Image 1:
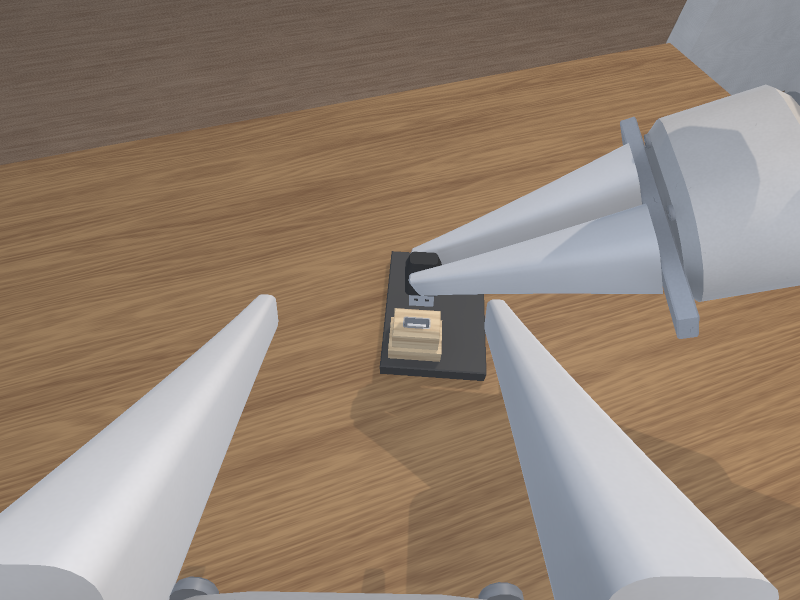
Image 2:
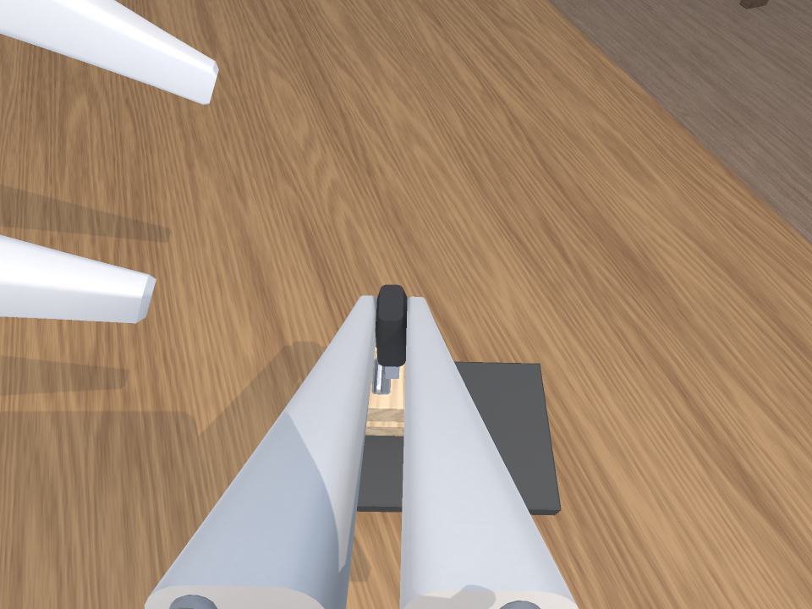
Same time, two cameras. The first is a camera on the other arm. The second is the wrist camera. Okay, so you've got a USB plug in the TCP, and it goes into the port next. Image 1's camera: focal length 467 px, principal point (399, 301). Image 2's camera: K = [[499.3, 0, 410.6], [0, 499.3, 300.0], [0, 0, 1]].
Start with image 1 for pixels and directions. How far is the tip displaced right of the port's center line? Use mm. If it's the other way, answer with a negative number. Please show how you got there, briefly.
Tip at (421, 302), port at (416, 322)
Gap along the axis ≈ 13.1 mm
Pushed straight in, it lands at (419, 316)
Its miss has a component of 2.3 px right
Scale that way ≈ 1.95 px/mm
Offset = 2.3 / 1.95 = 1.2 mm
Final answer: 1.2

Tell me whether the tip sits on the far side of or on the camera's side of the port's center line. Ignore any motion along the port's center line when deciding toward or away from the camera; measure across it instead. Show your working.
Image 1: tip at (421, 302), port at (416, 322)
Image 2: tip at (392, 362), port at (381, 376)
Let g be the gap along the axis, d the offset away from image 1's camera, and s the offset to the right in image 1
s ≈ 1.2 mm
In image 1 it looks 10.2 mm out along the axis: 0.5 g + 0.86 d = 10.2
In image 2 it looks 3.9 mm across the axis (right is positive): 0.99 d - 0.14 s = 3.9
Solving: g = 13.3 mm, d = 4.1 mm
Final answer: Far side

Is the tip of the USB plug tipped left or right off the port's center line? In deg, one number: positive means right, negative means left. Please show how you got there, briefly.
Tip at (421, 302)
30 mm back along its center line: (423, 265)
If it were straight, that would be at (424, 265)
The difference has a component of 1.2 px left
At about 2.28 px/mm, that's 1.2 / 2.28 = 0.5 mm
Its rear end leans asin(0.5 / 30) = 1° that way, so its tip points right
Final answer: 1

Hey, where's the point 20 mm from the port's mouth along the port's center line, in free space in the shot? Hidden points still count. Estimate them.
(418, 301)

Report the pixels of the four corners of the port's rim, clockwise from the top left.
(404, 317), (429, 319), (429, 328), (404, 326)

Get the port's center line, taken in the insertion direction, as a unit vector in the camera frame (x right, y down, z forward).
[-0.01, 0.54, 0.84]

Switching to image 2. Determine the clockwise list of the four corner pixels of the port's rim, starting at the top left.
(375, 359), (389, 360), (388, 392), (373, 392)

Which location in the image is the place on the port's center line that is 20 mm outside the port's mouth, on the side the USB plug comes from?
(380, 349)

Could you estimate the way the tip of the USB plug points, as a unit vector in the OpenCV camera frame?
[-0.02, 0.57, 0.82]

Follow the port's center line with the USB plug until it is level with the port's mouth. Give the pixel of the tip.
(393, 379)

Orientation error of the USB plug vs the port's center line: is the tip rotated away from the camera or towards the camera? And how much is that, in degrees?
Towards, 1°

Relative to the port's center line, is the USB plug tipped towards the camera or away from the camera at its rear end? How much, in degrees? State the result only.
Away, 1°
